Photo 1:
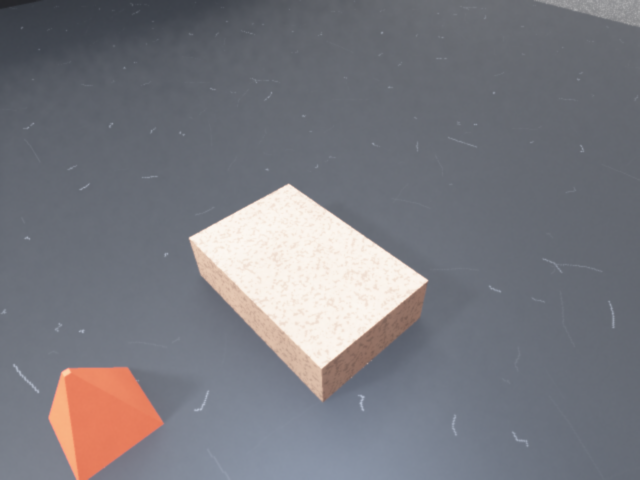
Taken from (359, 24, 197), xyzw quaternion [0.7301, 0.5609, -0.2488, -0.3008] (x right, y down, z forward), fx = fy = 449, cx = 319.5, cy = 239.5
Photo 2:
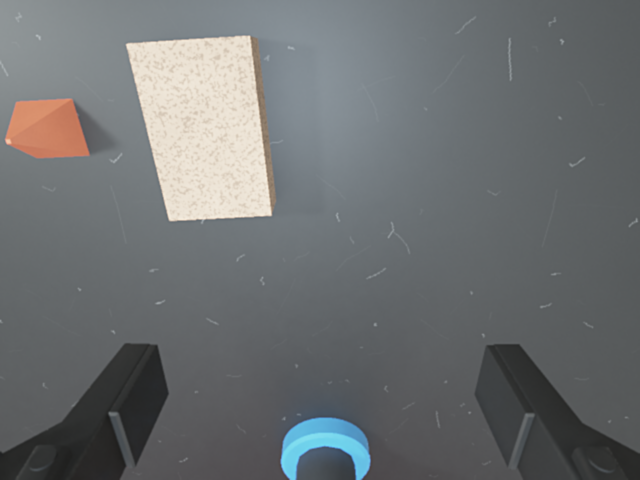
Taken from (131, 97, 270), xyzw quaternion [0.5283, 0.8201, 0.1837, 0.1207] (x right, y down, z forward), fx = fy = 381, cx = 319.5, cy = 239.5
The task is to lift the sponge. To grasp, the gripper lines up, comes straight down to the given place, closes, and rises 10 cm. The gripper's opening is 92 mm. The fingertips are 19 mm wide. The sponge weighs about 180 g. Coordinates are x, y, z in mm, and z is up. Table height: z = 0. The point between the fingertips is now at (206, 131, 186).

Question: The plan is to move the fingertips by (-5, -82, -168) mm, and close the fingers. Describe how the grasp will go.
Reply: It's held firmly, and lifts cleanly.

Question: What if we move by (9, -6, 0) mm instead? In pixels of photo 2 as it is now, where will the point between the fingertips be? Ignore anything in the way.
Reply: (290, 384)

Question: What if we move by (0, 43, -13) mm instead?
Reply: (436, 381)

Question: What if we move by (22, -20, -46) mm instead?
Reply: (255, 310)

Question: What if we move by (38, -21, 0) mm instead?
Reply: (213, 430)

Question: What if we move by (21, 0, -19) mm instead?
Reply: (297, 370)

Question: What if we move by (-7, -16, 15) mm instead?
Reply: (274, 374)

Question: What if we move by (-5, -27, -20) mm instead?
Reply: (252, 286)
